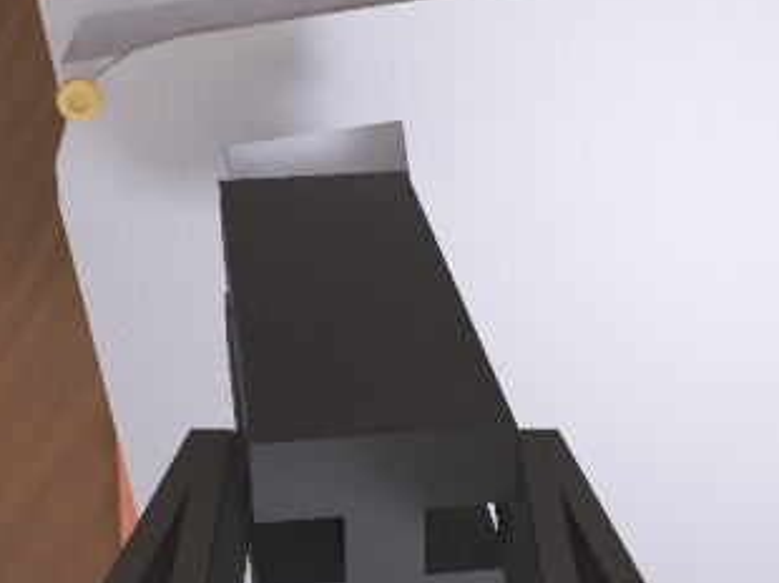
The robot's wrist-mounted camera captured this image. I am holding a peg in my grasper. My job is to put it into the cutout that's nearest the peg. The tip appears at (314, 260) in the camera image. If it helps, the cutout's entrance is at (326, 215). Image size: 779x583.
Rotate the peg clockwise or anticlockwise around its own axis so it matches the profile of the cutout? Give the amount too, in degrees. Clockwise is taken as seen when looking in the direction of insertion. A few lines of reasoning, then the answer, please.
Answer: Across its tip, its midline runs from (223, 265) to (405, 255)
Matched to the cutout, that would run from (224, 277) to (404, 243)
So it's rolled about 8° clockwise
Answer: anticlockwise, 8°
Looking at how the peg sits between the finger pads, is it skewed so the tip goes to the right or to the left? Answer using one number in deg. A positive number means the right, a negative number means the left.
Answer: -8
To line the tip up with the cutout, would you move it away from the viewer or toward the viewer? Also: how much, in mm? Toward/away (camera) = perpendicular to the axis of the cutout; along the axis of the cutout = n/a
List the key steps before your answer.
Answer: Tip at (314, 260), cutout at (326, 215)
Gap along the axis ≈ 22.7 mm
Pushed straight in, it lands at (309, 182)
Its miss has a component of 34.0 px toward the viewer
Scale that way ≈ 7.45 px/mm
Offset = 34.0 / 7.45 = 4.6 mm
Answer: away, 4.6 mm
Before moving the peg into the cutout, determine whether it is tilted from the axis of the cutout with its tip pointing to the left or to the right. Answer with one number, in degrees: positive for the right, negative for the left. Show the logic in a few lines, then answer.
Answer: Tip at (314, 260)
50 mm back along its center line: (379, 524)
If it were straight, that would be at (334, 528)
The difference has a component of 45.8 px to the right
At about 12.68 px/mm, that's 45.8 / 12.68 = 3.6 mm
Its rear end leans asin(3.6 / 50) = 4° that way, so its tip points to the left
Answer: -4
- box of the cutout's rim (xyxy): [225, 122, 422, 304]
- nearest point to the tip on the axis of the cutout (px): (334, 296)
